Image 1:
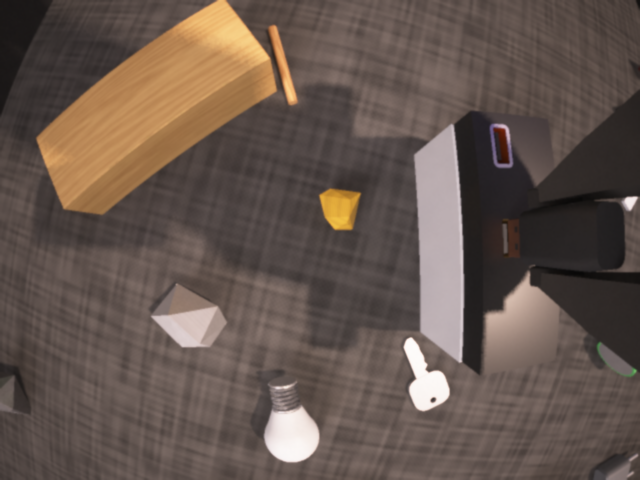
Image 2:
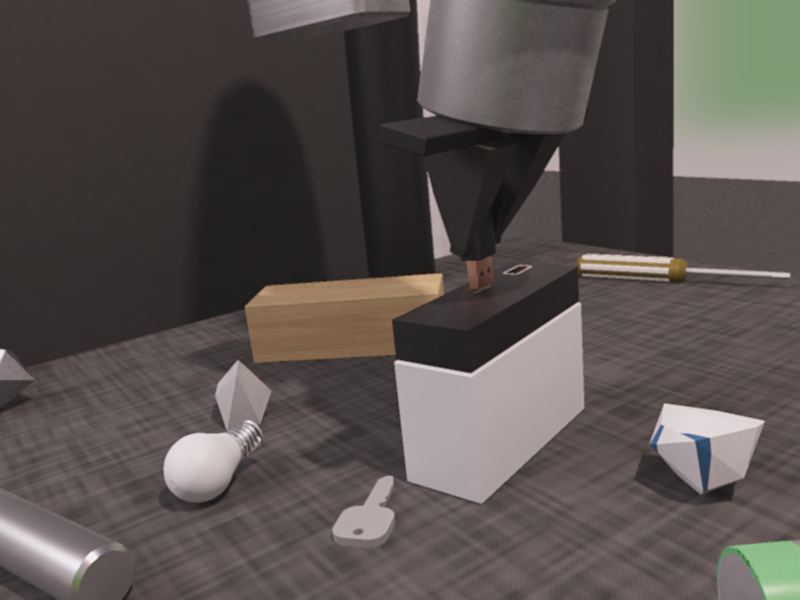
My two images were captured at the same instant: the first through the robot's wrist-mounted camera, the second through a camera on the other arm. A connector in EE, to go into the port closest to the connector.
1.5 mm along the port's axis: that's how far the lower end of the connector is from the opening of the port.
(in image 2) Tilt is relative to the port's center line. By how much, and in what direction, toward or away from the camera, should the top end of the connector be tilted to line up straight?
2.0° toward the camera

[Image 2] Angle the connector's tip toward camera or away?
away

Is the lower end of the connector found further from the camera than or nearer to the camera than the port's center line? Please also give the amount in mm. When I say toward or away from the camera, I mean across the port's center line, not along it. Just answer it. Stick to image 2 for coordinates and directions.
1 mm nearer

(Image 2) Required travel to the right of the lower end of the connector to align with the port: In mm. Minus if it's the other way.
-1

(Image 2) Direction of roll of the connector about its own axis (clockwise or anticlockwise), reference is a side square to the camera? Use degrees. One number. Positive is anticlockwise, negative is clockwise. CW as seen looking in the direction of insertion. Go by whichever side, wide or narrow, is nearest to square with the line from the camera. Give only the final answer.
-34.0
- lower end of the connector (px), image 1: (513, 238)
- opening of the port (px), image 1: (508, 238)
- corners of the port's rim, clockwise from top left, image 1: (501, 219), (514, 219), (515, 256), (503, 257)
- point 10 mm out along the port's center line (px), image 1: (525, 238)
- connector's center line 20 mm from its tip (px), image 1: (546, 237)
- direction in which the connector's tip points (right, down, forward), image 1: [0.03, 0.01, 1.00]
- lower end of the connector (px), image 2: (482, 285)
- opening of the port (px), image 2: (480, 289)
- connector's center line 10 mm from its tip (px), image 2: (479, 261)
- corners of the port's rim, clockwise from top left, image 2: (467, 292), (483, 284), (493, 285), (477, 293)
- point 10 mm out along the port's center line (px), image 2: (478, 265)
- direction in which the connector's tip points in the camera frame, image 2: [0.15, 0.96, 0.24]
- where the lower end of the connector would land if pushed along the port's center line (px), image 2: (482, 289)
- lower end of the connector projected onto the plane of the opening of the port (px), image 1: (511, 238)
